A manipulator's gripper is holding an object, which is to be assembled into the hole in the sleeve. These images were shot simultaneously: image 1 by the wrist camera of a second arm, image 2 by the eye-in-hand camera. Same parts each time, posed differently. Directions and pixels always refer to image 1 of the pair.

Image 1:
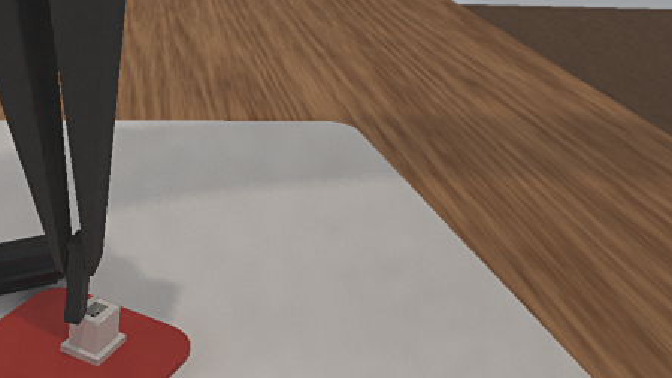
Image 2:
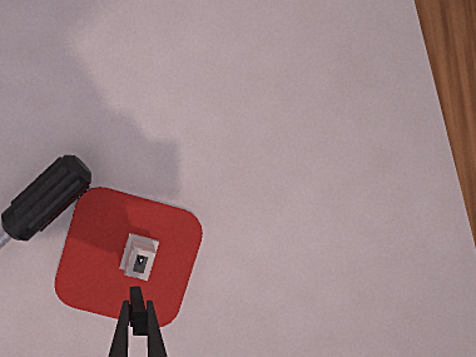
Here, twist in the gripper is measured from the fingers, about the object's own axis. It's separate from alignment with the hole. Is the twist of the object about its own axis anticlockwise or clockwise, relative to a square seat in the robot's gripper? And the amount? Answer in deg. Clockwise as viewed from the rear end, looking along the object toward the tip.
0.1° anticlockwise
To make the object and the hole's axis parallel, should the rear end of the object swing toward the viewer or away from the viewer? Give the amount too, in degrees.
1.0° toward
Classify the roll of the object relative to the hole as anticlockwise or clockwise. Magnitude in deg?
16.3° anticlockwise
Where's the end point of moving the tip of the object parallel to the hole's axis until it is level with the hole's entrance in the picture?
(75, 328)

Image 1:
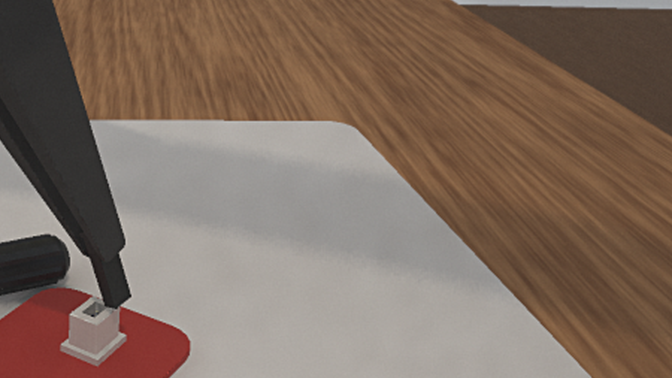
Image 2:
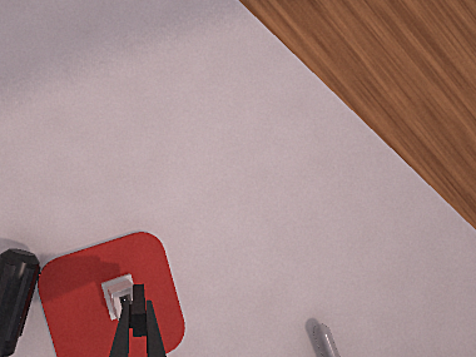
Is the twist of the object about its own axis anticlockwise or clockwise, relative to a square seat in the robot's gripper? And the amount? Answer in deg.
4.3° anticlockwise
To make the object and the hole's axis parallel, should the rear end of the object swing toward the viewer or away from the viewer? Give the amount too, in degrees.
2.7° toward
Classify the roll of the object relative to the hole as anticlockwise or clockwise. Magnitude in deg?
10.2° clockwise
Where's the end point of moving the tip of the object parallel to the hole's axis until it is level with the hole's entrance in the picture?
(118, 310)

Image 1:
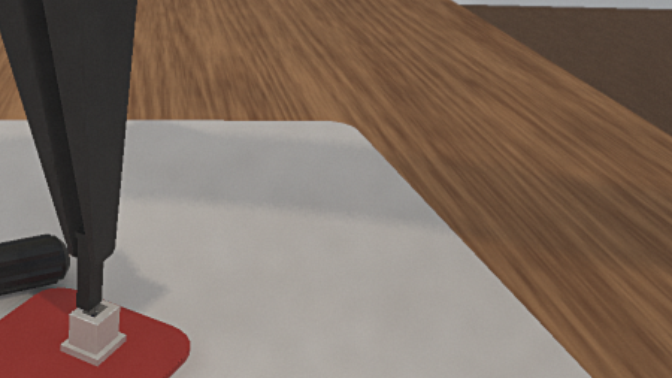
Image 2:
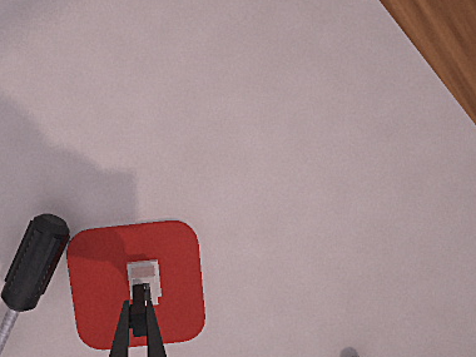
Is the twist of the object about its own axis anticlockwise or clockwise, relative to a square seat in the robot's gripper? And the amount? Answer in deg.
6.4° anticlockwise
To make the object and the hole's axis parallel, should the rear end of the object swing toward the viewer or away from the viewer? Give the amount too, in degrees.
0.0°
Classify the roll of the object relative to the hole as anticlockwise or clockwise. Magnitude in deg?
0.2° anticlockwise
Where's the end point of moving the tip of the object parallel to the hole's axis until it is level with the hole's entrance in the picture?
(89, 306)
